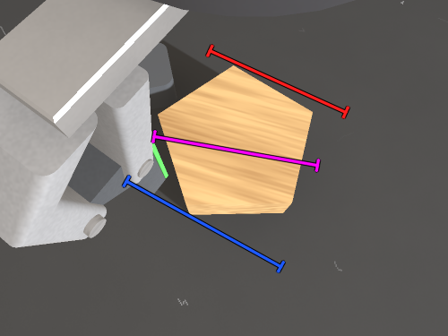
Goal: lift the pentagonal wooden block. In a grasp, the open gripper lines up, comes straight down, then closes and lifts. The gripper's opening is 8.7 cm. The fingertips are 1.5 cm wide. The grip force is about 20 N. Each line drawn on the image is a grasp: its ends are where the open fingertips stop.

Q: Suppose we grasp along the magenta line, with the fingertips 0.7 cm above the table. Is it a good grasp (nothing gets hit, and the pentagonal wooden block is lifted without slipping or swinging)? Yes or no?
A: Yes
